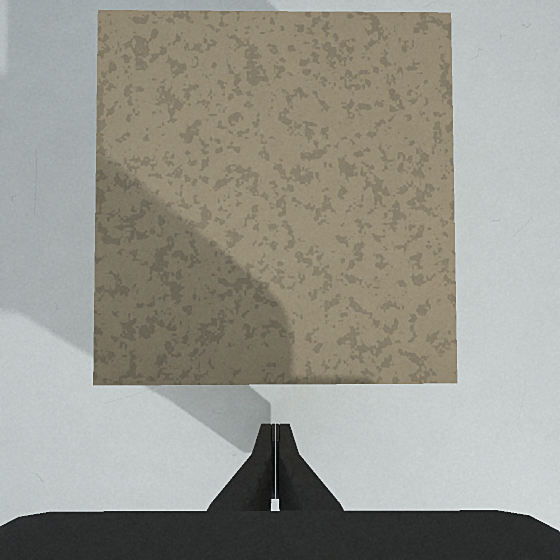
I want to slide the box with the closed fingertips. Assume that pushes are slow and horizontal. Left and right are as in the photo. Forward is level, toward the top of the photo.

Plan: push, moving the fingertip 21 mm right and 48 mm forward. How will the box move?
It slides, and turns counterclockwise by about 10° (seen from above).

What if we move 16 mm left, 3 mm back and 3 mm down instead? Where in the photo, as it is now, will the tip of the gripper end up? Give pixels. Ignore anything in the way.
(235, 453)

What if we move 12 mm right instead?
(306, 449)
